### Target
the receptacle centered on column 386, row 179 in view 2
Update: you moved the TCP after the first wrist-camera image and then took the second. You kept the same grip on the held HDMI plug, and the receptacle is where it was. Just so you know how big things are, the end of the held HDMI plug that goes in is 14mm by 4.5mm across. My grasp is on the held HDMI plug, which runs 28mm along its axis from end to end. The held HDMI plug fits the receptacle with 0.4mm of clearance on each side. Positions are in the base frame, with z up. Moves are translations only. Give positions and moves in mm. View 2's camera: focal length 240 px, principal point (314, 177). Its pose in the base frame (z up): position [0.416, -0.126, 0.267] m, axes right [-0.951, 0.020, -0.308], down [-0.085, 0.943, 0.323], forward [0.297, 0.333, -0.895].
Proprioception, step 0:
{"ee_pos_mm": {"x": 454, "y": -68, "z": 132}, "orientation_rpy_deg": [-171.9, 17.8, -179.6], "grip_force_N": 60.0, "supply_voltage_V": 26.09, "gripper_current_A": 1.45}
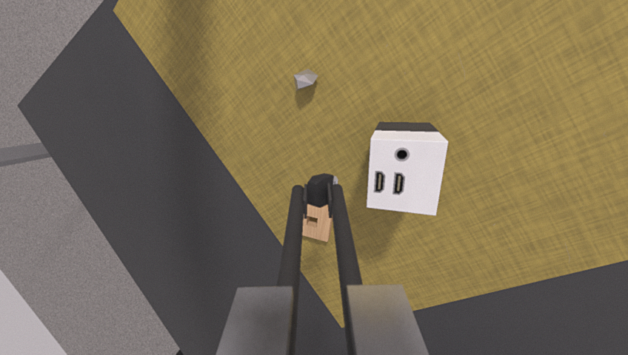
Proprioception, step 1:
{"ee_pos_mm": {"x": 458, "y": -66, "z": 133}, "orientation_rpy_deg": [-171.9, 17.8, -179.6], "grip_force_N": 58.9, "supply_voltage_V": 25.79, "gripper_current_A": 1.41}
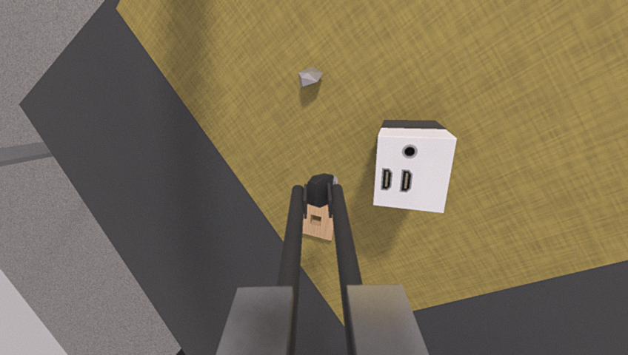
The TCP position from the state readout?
{"x": 458, "y": -66, "z": 133}
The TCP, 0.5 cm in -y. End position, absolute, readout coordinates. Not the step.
{"x": 458, "y": -71, "z": 133}
